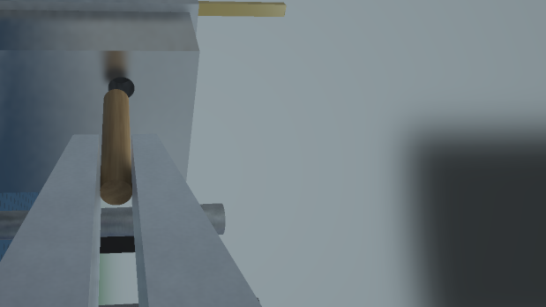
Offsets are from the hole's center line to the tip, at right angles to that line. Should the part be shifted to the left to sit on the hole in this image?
No
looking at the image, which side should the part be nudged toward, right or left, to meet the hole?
right
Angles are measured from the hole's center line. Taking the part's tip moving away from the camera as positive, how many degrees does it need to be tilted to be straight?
-7°
